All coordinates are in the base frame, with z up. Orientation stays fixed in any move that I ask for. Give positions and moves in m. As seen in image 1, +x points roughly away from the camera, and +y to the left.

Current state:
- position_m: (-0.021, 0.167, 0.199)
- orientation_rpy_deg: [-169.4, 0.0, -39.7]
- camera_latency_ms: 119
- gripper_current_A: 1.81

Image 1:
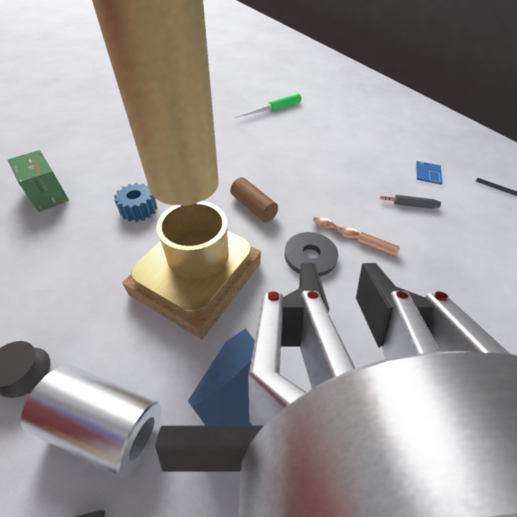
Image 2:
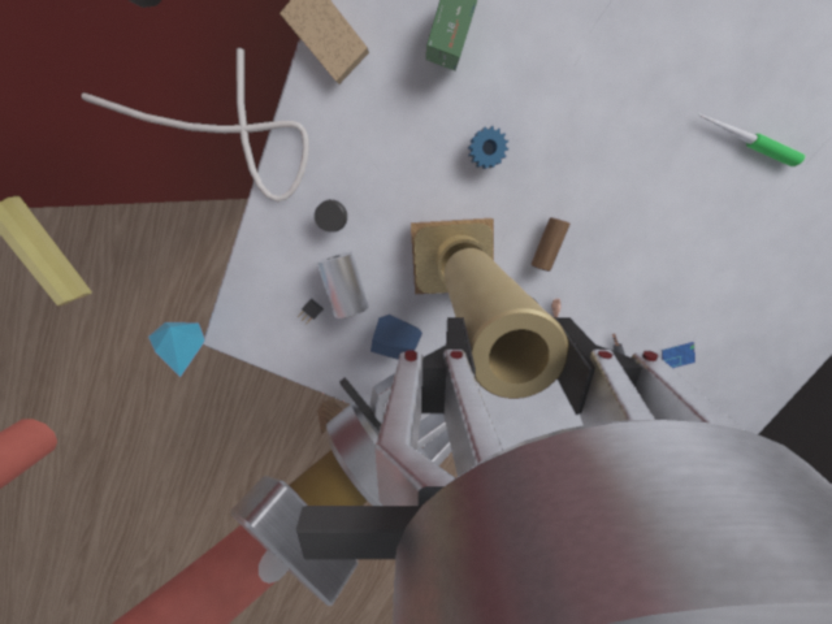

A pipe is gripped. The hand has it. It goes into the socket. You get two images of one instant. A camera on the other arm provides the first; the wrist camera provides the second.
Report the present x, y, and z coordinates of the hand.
(-0.021, 0.167, 0.199)

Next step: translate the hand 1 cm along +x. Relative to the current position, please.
(0.010, 0.000, 0.000)
